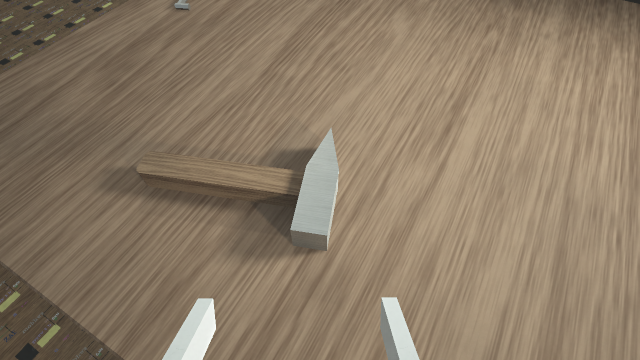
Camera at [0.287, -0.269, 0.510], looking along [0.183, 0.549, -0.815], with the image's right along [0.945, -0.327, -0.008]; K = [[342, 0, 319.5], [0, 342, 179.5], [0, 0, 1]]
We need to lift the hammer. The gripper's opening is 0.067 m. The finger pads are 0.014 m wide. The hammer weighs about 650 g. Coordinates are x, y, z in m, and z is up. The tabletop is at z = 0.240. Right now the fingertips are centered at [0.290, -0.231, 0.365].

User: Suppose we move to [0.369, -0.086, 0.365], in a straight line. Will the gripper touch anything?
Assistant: No.

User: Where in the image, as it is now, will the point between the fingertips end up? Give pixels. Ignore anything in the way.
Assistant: [347, 63]

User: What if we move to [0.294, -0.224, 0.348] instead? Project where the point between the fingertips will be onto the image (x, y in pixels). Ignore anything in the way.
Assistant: [304, 303]

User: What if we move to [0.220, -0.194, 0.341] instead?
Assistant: [142, 298]

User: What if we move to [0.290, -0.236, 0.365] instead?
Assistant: [301, 323]
